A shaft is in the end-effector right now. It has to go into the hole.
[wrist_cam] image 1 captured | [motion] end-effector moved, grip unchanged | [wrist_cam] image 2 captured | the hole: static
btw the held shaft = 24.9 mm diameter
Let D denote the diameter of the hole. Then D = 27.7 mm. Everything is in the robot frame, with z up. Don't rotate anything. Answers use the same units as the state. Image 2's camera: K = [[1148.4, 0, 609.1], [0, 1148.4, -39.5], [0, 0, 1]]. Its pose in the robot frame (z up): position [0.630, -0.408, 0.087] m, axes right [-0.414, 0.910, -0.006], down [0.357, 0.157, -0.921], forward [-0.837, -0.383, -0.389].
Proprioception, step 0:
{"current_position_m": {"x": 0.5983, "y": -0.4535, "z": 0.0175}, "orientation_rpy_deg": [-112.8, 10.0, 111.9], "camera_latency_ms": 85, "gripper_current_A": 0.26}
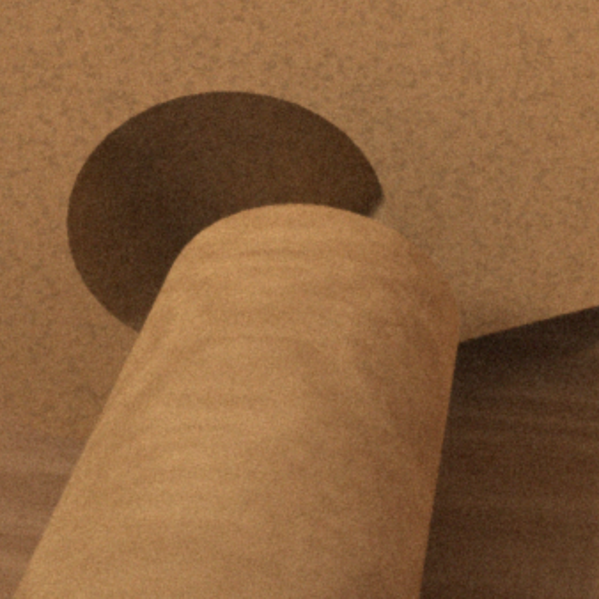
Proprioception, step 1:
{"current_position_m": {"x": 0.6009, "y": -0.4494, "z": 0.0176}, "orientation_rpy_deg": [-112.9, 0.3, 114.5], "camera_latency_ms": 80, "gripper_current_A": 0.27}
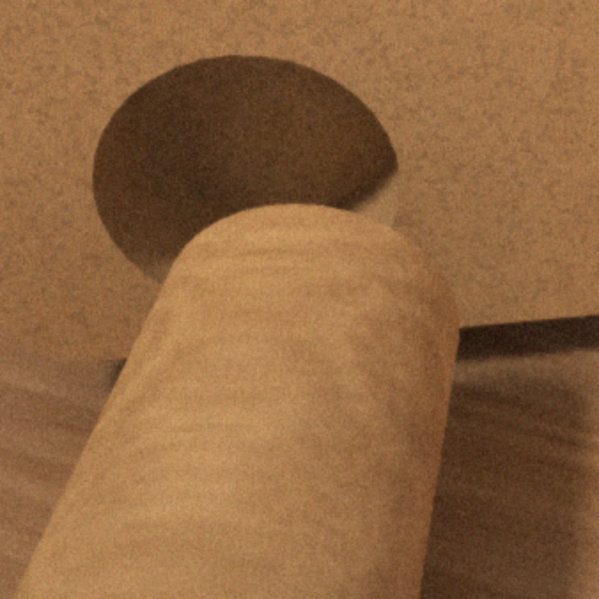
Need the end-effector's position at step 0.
{"x": 0.5983, "y": -0.4535, "z": 0.0175}
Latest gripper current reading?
0.27 A
